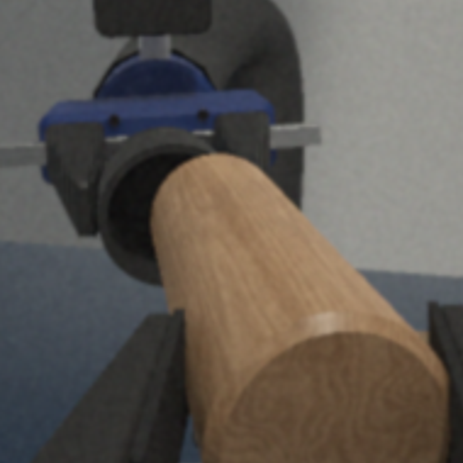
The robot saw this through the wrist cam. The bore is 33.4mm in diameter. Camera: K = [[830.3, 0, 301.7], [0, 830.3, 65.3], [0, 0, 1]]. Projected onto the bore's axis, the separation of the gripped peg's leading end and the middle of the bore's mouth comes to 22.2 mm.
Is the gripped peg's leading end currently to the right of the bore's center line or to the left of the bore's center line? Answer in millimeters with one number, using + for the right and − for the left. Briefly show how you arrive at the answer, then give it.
Tip at [215, 216], bore at [172, 215]
Gap along the axis ≈ 22.2 mm
Pushed straight in, it lands at [204, 195]
Its miss has a component of 31.6 px to the right
Scale that way ≈ 3.87 px/mm
Offset = 31.6 / 3.87 = 8.2 mm
Final answer: 8.2

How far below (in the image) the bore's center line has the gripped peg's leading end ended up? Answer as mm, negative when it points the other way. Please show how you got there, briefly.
Tip at [215, 216], bore at [172, 215]
Gap along the axis ≈ 22.2 mm
Pushed straight in, it lands at [204, 195]
Its miss has a component of 18.4 px toward the top of the picture
Scale that way ≈ 3.8 px/mm
Offset = 18.4 / 3.8 = 4.8 mm
Final answer: -4.8

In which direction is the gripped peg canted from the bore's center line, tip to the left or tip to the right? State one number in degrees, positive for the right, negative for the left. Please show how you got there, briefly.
Tip at [215, 216]
50 mm back along its center line: [252, 285]
If it were straight, that would be at [253, 285]
The difference has a component of 1.6 px to the left
At about 5.61 px/mm, that's 1.6 / 5.61 = 0.3 mm
Its rear end leans asin(0.3 / 50) = 0° that way
Final answer: 0

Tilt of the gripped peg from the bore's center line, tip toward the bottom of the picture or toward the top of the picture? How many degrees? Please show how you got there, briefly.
Tip at [215, 216]
50 mm back along its center line: [252, 285]
If it were straight, that would be at [253, 285]
The difference has a component of 0.1 px toward the top of the picture
At about 5.55 px/mm, that's 0.1 / 5.55 = 0.0 mm
Its rear end leans asin(0.0 / 50) = 0° that way
Final answer: 0 deg
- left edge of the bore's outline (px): [106, 219]
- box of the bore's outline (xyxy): [106, 152, 236, 279]
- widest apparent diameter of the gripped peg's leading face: 115 px
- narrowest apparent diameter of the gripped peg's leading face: 108 px
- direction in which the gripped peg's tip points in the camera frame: [-0.23, -0.07, 0.97]
